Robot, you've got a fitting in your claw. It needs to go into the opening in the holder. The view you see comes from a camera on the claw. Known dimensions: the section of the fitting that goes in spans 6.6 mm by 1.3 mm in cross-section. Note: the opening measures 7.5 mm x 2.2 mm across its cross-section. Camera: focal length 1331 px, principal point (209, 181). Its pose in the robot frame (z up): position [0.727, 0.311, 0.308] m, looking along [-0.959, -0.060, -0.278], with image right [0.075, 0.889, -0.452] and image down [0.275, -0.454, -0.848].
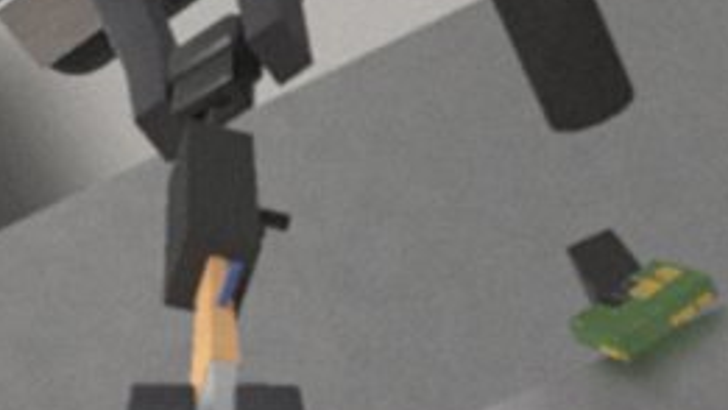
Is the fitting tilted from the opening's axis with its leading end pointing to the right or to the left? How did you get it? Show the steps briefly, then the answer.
Leading end at (209, 124)
50 mm back along its center line: (212, 315)
If it were straight, that would be at (196, 304)
The difference has a component of 16.6 px to the right
At about 8.17 px/mm, that's 16.6 / 8.17 = 2.0 mm
Its back end leans asin(2.0 / 50) = 2° that way, so its leading end points to the left
So: left
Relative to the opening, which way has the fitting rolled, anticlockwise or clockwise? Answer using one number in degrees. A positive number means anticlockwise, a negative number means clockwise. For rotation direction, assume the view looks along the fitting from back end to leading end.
39
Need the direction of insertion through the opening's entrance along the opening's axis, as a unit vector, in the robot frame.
[-0.97, 0.19, 0.15]
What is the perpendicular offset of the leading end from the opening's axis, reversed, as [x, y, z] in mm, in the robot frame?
[-0.3, -0.3, -1.3]
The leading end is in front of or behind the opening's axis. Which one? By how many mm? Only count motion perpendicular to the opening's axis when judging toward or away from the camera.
1.3 mm in front
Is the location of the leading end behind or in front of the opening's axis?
in front
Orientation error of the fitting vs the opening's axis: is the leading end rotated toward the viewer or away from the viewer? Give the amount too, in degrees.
2° toward
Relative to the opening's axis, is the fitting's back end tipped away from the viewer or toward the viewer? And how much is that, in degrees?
2° away
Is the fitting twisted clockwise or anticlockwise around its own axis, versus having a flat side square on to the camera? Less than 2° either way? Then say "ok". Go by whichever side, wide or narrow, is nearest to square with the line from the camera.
clockwise
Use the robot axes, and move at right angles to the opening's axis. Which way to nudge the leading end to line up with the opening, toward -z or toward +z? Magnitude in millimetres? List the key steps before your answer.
Move to the right ≈ 0.4 mm, along [0.09, 0.86, -0.51]
Move away from the viewer ≈ 1.3 mm, along [-0.22, -0.48, -0.85]
z: 0.4 × -0.51 + 1.3 × -0.85 = -1.3 mm
So: 1.3 mm -z
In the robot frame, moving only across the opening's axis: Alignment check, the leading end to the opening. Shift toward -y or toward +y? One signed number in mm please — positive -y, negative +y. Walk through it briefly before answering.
Move to the right ≈ 0.4 mm, along [0.09, 0.86, -0.51]
Move away from the viewer ≈ 1.3 mm, along [-0.22, -0.48, -0.85]
y: 0.4 × 0.86 + 1.3 × -0.48 = -0.3 mm
So: 0.3
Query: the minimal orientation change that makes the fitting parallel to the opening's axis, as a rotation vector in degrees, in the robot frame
[-1, -3, -1]
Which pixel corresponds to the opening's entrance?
(212, 110)
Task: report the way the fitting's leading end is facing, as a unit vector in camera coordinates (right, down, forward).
[-0.01, -0.51, 0.86]
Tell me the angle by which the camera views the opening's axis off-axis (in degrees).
26
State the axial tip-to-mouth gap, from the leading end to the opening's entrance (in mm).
8.0
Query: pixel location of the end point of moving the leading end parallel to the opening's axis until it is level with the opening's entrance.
(210, 102)
